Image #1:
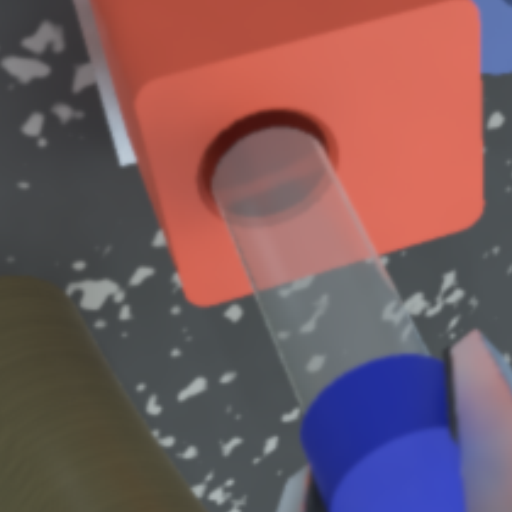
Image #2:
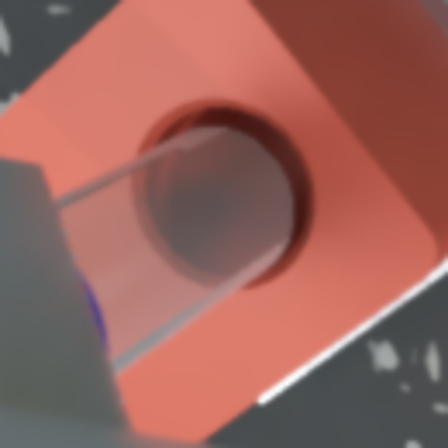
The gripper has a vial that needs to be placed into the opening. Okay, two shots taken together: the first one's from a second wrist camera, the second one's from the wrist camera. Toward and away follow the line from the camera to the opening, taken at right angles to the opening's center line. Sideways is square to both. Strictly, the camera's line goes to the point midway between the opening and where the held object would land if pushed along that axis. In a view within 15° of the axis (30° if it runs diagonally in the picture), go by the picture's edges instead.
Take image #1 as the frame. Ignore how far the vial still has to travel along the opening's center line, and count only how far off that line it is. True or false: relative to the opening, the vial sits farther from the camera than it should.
False
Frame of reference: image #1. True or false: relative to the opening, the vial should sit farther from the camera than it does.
True
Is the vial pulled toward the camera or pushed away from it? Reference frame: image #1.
pulled
